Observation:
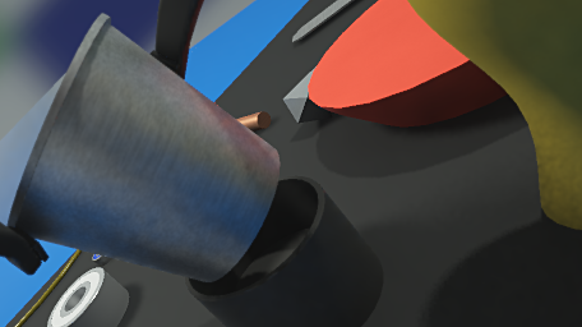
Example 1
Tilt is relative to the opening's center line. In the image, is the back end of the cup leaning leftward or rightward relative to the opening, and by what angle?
Leftward, 21°
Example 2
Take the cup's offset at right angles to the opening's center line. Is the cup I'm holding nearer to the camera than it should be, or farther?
It's nearer than it should be.
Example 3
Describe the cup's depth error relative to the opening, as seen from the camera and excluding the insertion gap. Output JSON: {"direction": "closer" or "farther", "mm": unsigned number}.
{"direction": "closer", "mm": 2.4}
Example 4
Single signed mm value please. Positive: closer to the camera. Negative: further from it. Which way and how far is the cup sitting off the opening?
2.4
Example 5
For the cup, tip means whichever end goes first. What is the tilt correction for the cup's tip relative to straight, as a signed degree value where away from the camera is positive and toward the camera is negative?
+5°
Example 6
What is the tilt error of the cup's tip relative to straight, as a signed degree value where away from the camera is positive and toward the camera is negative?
-5°
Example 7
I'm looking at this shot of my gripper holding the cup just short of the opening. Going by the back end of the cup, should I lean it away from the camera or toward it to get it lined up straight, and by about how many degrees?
Toward the camera, 5°
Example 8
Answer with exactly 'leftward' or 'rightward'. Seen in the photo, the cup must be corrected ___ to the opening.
leftward
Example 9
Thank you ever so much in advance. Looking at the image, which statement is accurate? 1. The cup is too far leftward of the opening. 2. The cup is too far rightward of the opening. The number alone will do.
2
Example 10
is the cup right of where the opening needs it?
yes
